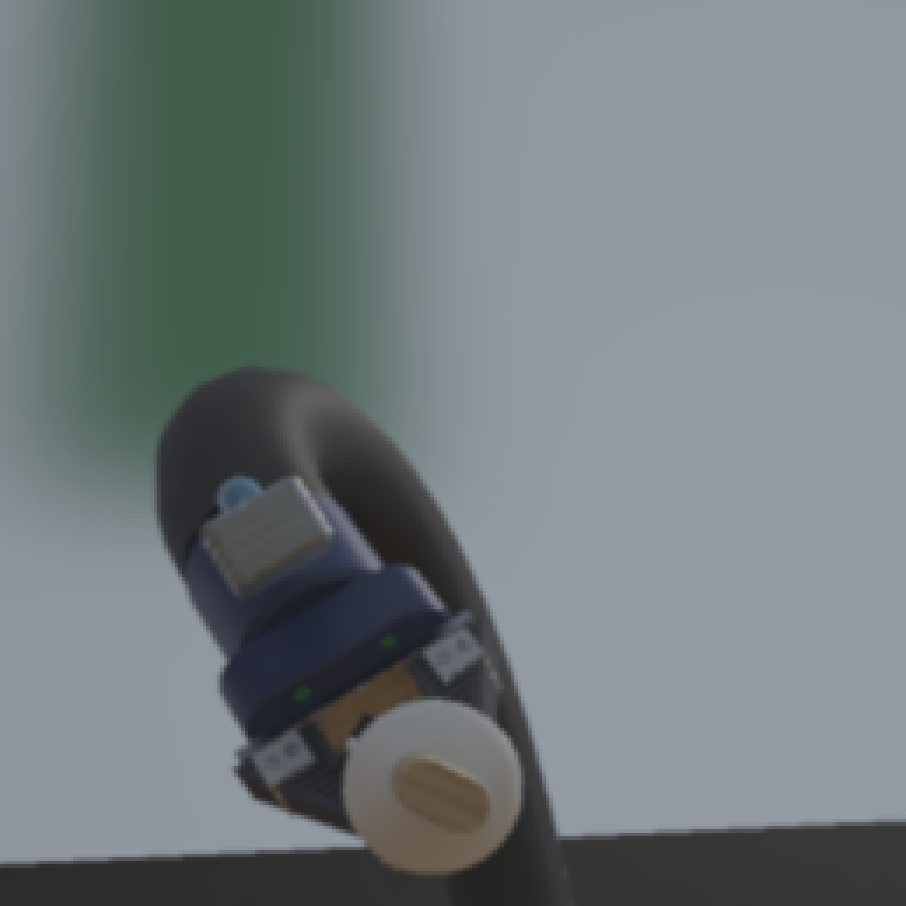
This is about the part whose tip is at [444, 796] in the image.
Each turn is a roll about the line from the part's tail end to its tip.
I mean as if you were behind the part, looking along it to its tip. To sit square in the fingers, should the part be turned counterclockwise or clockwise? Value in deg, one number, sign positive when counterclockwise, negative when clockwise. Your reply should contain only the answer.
+31

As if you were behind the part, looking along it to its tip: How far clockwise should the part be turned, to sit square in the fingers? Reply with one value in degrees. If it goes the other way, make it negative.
-31
